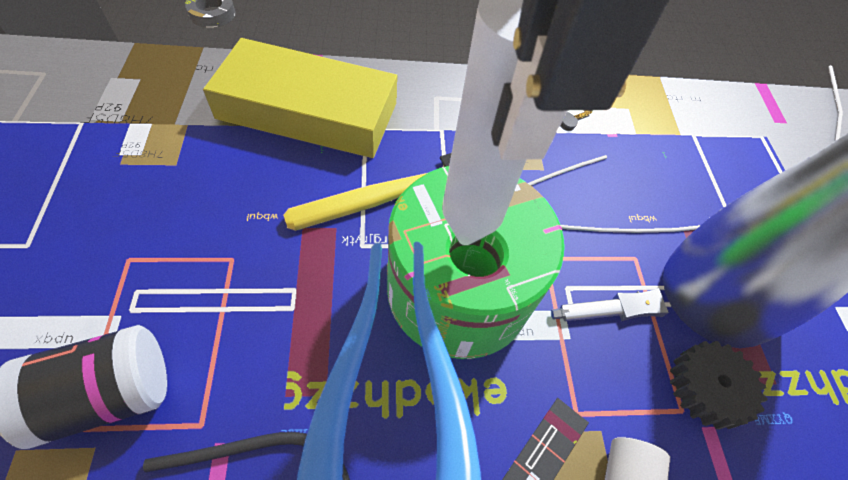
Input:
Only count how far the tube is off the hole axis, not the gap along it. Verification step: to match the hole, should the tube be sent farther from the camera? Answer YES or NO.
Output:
YES
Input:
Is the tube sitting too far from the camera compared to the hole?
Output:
No
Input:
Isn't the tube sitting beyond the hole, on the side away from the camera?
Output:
No
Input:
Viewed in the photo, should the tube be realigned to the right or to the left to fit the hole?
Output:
Right
